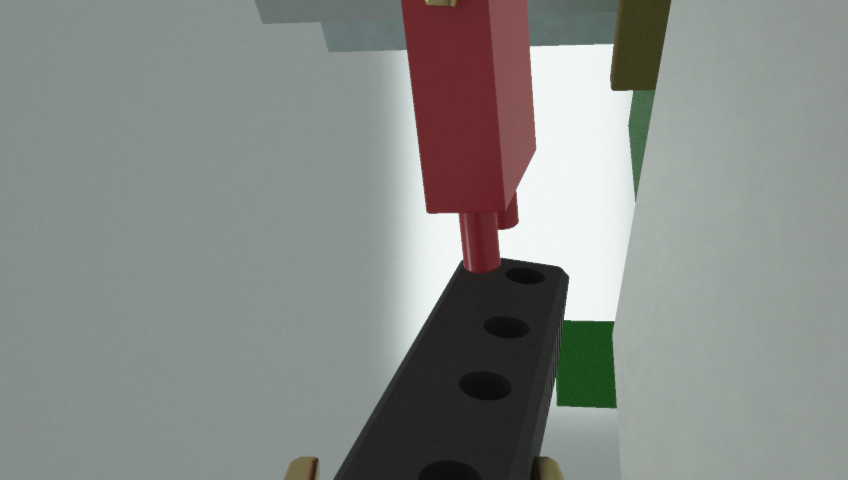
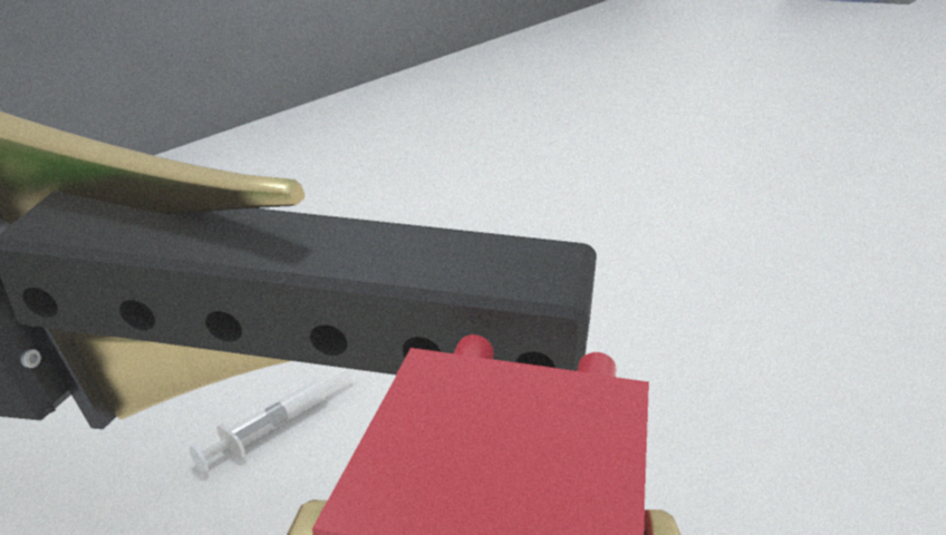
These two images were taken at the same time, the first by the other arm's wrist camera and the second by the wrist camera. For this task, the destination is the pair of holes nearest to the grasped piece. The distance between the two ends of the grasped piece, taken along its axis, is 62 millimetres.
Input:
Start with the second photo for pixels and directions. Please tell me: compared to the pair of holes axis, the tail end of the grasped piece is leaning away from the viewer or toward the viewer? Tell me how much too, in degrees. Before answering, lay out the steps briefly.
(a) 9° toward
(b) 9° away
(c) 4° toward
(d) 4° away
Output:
Leading end at [536, 358]
30 mm back along its center line: [510, 452]
If it were straight, that would be at [511, 476]
The difference has a component of 20.7 px toward the viewer
At about 4.28 px/mm, that's 20.7 / 4.28 = 4.8 mm
Its tail end leans asin(4.8 / 30) = 9° that way, so its leading end points away from the viewer
=> a
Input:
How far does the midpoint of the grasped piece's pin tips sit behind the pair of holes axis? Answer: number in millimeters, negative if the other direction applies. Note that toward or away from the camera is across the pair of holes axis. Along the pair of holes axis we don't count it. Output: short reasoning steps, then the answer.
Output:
The second photo: leading end at [536, 358], pair of holes at [477, 360]
The first photo: leading end at [493, 244], pair of holes at [516, 299]
Let g be the gap along the axis, d the offset away from the second photo's camera, and s the offset to the right in the second photo
s ≈ 11.0 mm
In the second photo it looks -3.5 mm out along the axis: 0.66 g + 0.75 d - 0.04 s = -3.5
In the first photo it looks 10.7 mm out along the axis: 0.9 g - 0.12 d + 0.42 s = 10.7
Solving: g = 5.6 mm, d = -9.0 mm
=> -9.0
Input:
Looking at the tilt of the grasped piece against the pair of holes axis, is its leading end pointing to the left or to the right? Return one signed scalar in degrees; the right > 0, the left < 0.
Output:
+2
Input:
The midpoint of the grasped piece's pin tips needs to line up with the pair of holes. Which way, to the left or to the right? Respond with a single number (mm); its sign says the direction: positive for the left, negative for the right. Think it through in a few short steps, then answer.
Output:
Leading end at [536, 358], pair of holes at [477, 360]
Gap along the axis ≈ 5.6 mm
Pushed straight in, it lands at [539, 340]
Its miss has a component of 55.1 px to the right
Scale that way ≈ 5.01 px/mm
Offset = 55.1 / 5.01 = 11.0 mm
=> +11.0
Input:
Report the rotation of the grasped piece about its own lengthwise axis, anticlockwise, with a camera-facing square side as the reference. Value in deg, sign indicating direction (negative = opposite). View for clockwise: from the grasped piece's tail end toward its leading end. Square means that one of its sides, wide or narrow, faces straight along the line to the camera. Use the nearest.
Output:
+9
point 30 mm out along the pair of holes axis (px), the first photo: [532, 149]
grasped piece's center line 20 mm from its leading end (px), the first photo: [485, 151]
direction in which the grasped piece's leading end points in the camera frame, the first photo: [0.11, 0.93, 0.34]
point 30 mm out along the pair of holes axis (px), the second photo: [445, 469]
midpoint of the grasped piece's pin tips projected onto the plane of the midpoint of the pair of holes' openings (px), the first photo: [491, 269]
